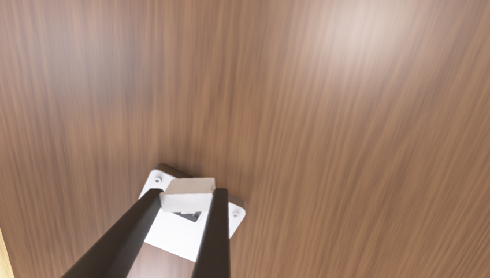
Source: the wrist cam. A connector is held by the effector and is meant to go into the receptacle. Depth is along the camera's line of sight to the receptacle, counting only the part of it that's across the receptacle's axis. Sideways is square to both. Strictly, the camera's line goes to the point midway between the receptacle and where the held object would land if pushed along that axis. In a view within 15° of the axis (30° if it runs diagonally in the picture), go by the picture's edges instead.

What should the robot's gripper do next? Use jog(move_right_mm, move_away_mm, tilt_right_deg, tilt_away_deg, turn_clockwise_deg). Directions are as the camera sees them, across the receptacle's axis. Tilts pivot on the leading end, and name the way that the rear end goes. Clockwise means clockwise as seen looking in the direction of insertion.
jog(-1.3, 22.9, 0, 0, 30)
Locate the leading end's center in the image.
(193, 185)
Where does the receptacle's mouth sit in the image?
(181, 209)
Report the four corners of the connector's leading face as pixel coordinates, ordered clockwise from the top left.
(171, 178), (214, 177), (215, 192), (173, 193)
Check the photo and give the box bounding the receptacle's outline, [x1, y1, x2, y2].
[160, 195, 202, 223]
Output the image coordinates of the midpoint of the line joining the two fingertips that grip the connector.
(189, 194)
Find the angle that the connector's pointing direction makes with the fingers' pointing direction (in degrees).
0°
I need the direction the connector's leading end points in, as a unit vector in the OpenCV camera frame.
[0.00, -0.34, 0.94]
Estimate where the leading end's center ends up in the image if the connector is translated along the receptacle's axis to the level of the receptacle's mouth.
(197, 176)
